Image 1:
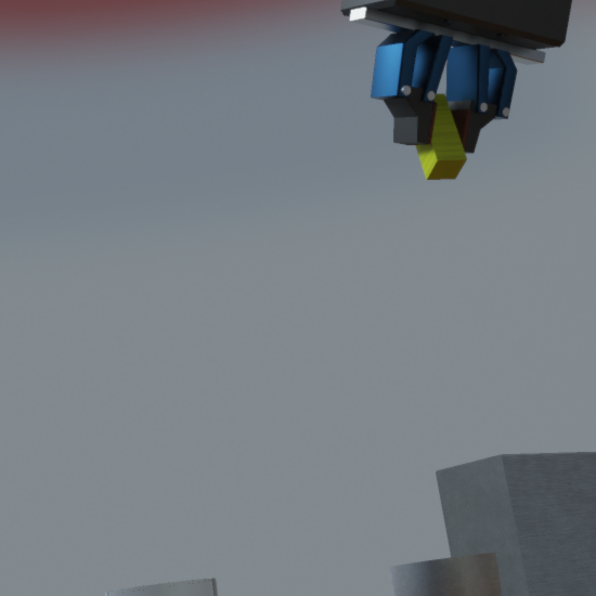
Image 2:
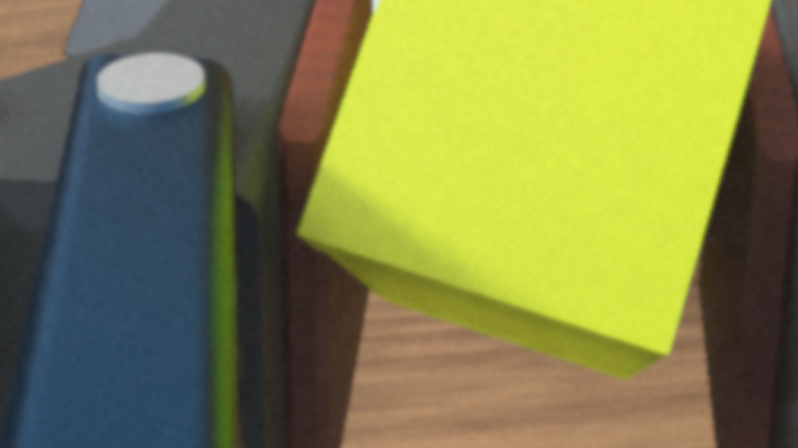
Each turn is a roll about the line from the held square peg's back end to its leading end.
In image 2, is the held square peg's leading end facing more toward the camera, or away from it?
away
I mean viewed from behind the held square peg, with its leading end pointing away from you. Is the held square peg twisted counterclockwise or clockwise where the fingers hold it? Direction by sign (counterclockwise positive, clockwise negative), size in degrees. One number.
-15
